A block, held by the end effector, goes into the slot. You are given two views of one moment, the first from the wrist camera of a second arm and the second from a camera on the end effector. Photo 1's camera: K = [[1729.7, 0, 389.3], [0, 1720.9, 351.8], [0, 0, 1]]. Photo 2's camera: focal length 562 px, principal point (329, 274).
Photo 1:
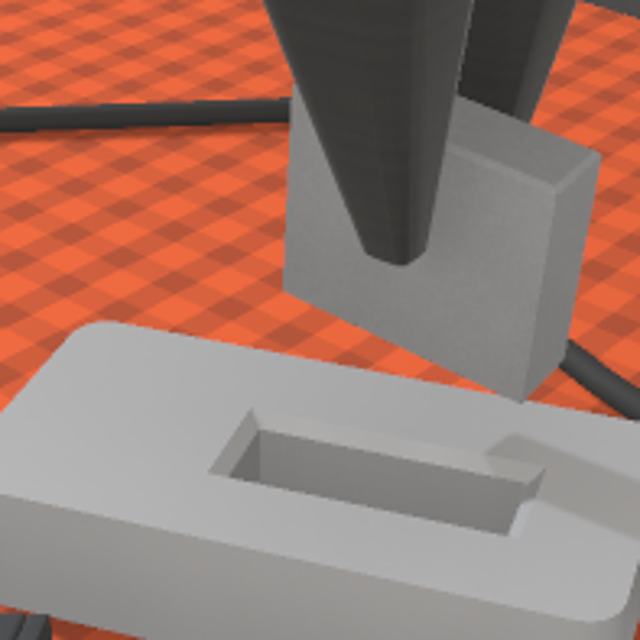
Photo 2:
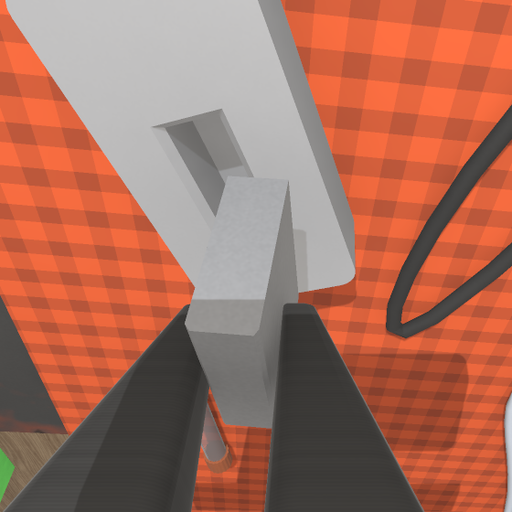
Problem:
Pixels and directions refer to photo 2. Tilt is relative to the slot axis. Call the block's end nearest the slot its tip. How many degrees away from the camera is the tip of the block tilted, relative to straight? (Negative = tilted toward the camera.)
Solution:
-7.1°

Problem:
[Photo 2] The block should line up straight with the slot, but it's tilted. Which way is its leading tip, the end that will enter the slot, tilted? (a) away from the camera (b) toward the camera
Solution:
b

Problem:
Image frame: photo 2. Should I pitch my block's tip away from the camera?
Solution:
Yes.

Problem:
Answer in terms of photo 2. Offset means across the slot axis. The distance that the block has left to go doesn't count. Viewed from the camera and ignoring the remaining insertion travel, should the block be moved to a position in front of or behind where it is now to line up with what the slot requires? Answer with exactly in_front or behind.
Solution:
behind

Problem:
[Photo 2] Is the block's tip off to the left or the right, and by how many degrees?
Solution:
The right, 2.9°

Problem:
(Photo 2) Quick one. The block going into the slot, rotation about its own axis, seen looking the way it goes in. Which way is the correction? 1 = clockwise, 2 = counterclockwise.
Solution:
2

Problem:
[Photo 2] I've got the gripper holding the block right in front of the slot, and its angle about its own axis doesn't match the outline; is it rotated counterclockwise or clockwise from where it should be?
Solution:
It's rotated 15.9° clockwise from where it should be.

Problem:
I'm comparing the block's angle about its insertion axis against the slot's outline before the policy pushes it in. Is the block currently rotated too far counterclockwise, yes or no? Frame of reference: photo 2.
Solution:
No.

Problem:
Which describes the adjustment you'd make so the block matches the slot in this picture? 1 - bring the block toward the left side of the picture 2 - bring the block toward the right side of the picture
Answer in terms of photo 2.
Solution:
1

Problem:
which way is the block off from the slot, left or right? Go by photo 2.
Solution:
right

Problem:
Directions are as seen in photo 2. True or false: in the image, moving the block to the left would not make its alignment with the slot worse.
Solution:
True
